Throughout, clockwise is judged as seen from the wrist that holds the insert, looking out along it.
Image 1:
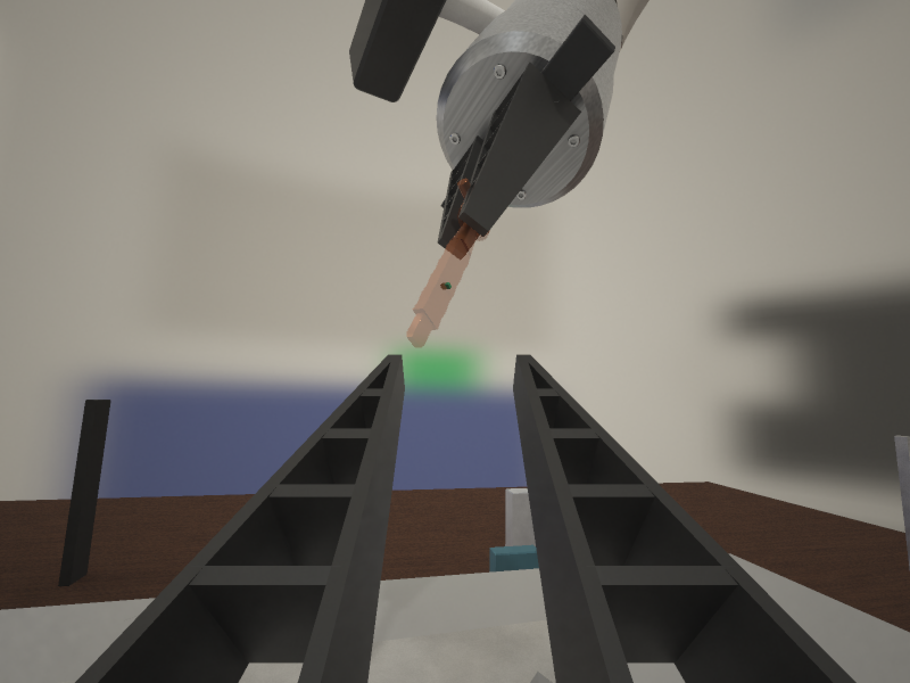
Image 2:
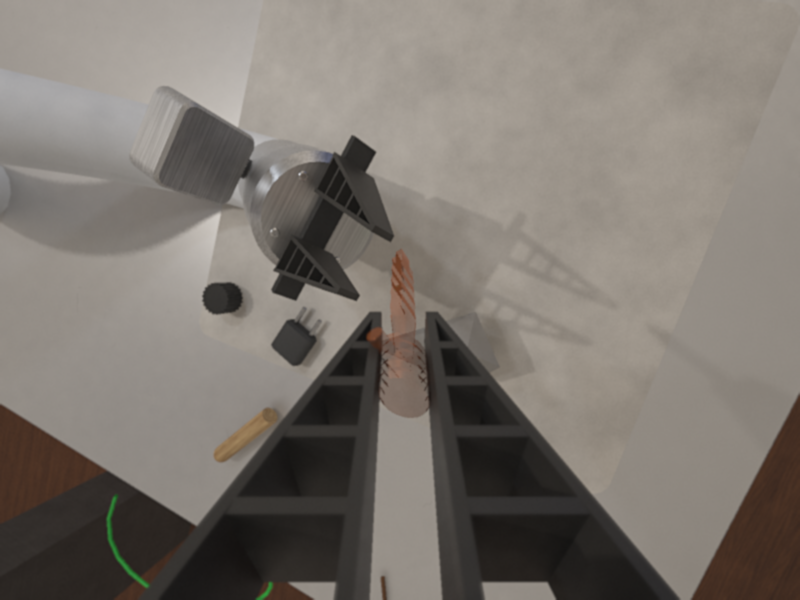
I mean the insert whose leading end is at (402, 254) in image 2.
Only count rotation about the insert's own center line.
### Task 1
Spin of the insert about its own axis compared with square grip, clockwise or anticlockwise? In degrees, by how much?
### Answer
anticlockwise, 30 deg

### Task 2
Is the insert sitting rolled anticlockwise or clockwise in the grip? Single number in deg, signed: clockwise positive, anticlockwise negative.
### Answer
-30
